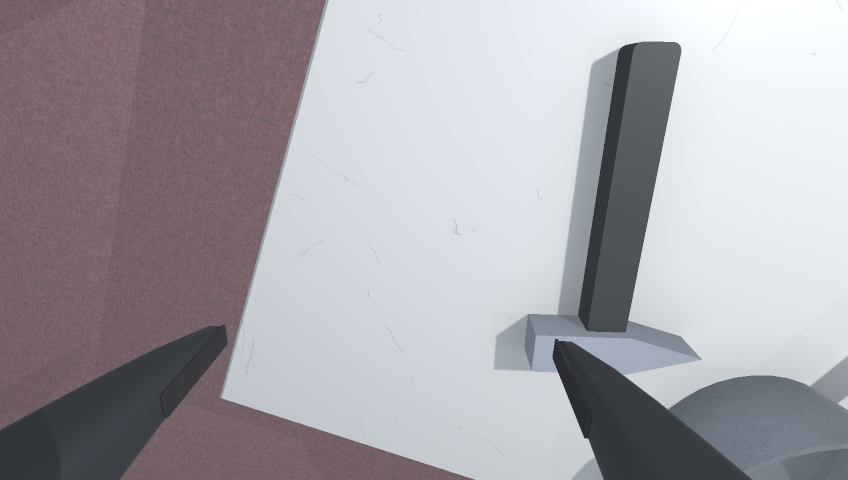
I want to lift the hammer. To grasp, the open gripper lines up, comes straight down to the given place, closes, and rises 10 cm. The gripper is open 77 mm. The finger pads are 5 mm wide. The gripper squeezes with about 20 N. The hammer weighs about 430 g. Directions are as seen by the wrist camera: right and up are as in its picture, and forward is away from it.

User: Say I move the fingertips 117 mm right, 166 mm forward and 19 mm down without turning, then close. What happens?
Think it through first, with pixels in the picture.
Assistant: Open fingertips: (539, 308) and (666, 313)
Their height above the table: 9 mm
Way in: clear.
The fingers overlap it by 10 mm from their tips.
Width at the pads: 22 mm
Once gripped, the pads press on it head-on.
Weight: about 430 g
Center of mass: (596, 331), 13 mm horizontally from the middle of where it's gripped
The pads can hold that.
Answer: It's held firmly, and lifts cleanly.

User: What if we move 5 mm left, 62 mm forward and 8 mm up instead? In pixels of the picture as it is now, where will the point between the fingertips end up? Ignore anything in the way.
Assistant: (388, 281)

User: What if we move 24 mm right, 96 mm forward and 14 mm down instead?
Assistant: (458, 322)

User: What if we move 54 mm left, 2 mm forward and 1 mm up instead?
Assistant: (166, 334)

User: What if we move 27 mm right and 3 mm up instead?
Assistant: (504, 329)
